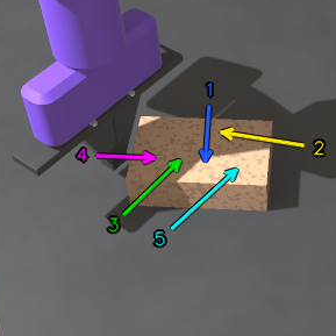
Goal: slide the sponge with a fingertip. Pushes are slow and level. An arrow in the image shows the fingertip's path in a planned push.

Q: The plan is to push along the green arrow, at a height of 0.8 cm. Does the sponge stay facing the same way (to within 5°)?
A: No
